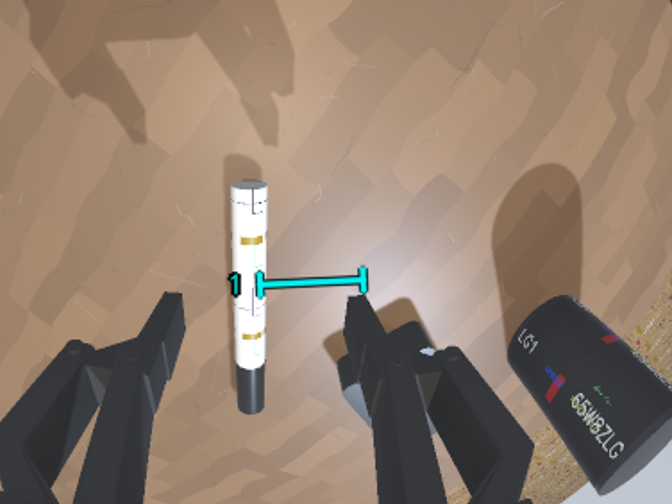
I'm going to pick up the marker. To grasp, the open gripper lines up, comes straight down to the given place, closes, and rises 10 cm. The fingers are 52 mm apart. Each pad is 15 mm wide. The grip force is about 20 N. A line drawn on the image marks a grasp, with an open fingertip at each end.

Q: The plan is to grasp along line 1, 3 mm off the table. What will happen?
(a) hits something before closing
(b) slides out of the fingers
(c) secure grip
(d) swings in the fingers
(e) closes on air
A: a
